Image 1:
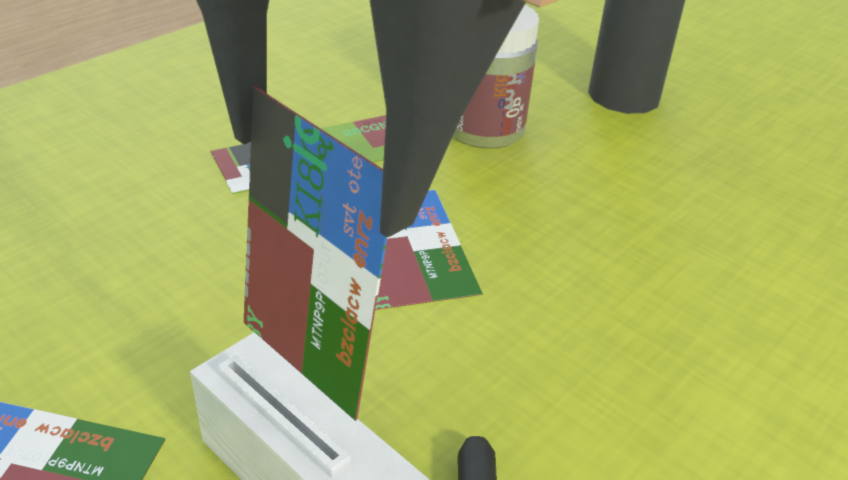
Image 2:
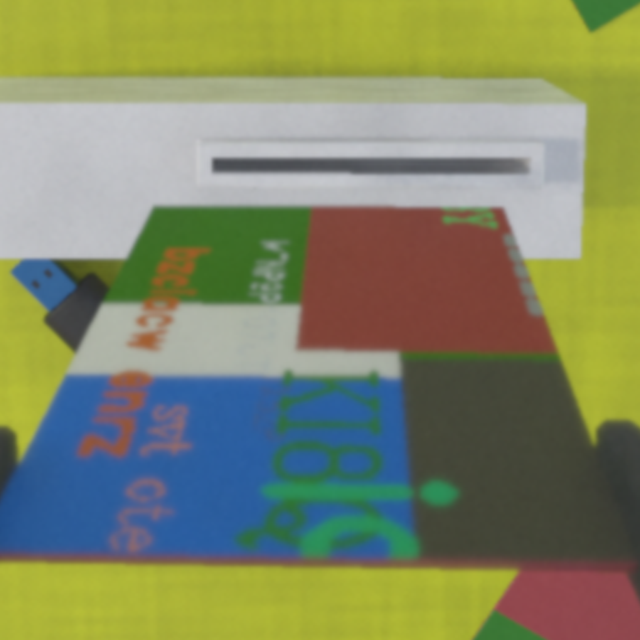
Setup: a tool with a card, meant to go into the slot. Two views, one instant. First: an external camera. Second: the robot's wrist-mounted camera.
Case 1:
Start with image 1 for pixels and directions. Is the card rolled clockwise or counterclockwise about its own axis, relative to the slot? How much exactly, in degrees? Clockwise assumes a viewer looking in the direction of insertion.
0°
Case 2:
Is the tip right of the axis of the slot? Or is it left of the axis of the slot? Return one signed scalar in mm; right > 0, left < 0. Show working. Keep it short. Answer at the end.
Tip at (297, 369), slot at (280, 408)
Gap along the axis ≈ 24.0 mm
Pushed straight in, it lands at (300, 418)
Its miss has a component of 19.2 px right
Scale that way ≈ 3.05 px/mm
Offset = 19.2 / 3.05 = 6.3 mm
Answer: 6.3
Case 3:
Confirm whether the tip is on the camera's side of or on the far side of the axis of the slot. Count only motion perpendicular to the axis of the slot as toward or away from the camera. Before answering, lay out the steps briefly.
Tip at (297, 369), slot at (280, 408)
Gap along the axis ≈ 24.0 mm
Pushed straight in, it lands at (300, 418)
Its miss has a component of 12.9 px towards the camera
Scale that way ≈ 2.35 px/mm
Offset = 12.9 / 2.35 = 5.5 mm
Answer: Camera's side
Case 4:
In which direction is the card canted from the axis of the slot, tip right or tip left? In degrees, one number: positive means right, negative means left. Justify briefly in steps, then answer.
Tip at (297, 369)
50 mm back along its center line: (309, 242)
If it were straight, that would be at (289, 245)
The difference has a component of 20.7 px right
At about 3.64 px/mm, that's 20.7 / 3.64 = 5.7 mm
Its back end leans asin(5.7 / 50) = 7° that way, so its tip points left
Answer: -7
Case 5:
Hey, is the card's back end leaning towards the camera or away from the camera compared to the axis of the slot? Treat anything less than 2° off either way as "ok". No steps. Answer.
ok
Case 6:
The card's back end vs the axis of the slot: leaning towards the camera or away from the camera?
Away
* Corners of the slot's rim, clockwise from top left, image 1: (226, 365), (233, 360), (339, 455), (332, 460)
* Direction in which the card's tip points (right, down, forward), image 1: [-0.16, 0.80, 0.58]
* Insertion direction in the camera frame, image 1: [-0.05, 0.78, 0.62]
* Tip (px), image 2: (327, 208)
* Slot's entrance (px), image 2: (371, 165)
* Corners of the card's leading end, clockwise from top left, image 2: (162, 204), (494, 206), (494, 211), (163, 210)
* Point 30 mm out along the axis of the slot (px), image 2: (383, 204)
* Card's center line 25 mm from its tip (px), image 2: (323, 271)
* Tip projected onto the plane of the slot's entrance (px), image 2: (324, 176)
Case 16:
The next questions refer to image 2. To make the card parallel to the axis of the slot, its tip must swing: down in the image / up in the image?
Down
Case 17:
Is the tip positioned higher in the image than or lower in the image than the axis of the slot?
Lower
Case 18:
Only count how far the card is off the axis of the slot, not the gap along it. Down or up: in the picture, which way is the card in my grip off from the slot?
down
